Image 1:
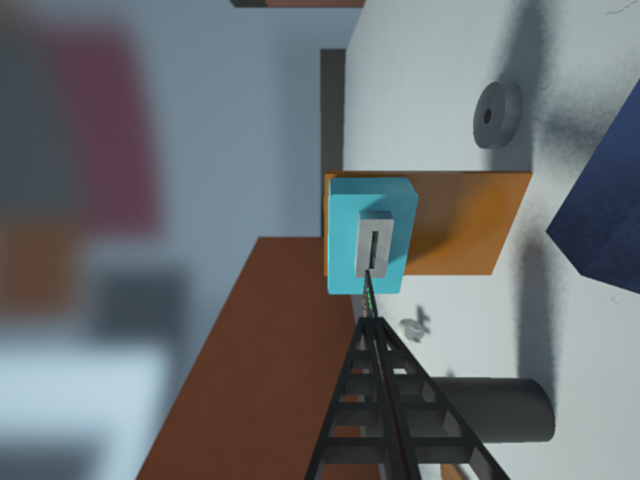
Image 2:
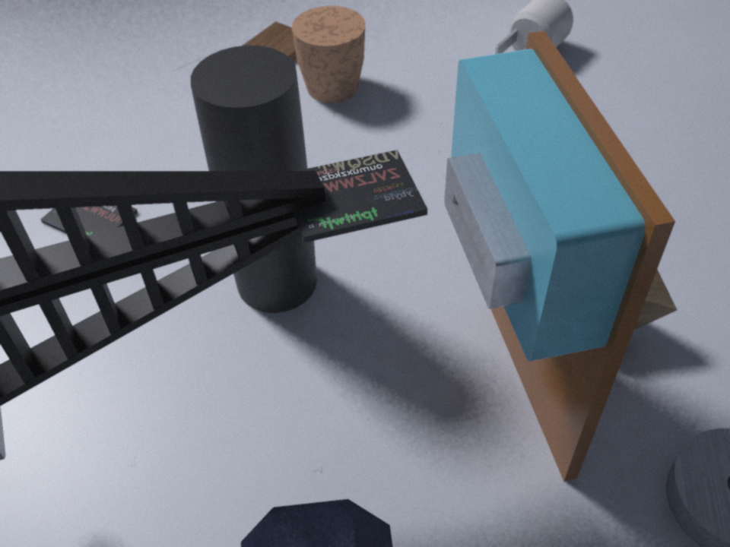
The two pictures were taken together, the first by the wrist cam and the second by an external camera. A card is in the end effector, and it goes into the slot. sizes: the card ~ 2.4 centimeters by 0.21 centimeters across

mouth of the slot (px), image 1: (373, 250)
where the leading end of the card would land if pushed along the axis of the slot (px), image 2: (449, 174)
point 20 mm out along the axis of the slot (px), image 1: (379, 275)
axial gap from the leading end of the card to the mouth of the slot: 9.9 mm
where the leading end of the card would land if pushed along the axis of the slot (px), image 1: (363, 274)
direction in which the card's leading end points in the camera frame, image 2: [0.96, -0.23, 0.18]
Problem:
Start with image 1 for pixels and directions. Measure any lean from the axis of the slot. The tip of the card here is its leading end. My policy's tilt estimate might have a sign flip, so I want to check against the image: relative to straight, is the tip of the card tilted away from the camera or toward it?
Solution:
The tip is tilted away from the camera.
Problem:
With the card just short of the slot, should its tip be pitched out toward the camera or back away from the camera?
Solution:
Out toward the camera
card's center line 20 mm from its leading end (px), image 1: (370, 313)
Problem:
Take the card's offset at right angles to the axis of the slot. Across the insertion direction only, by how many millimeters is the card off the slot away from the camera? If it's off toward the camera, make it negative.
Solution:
+15.7 mm
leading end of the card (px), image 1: (365, 287)
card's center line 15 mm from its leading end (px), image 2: (356, 193)
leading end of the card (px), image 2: (412, 181)
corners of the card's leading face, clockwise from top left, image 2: (397, 149), (428, 208), (427, 214), (397, 155)
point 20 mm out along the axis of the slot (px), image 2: (390, 245)
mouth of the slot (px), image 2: (467, 231)
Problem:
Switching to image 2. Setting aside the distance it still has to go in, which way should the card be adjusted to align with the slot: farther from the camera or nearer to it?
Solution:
Nearer
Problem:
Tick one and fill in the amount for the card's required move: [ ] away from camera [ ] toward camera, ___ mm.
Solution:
Toward camera, 9.1 mm
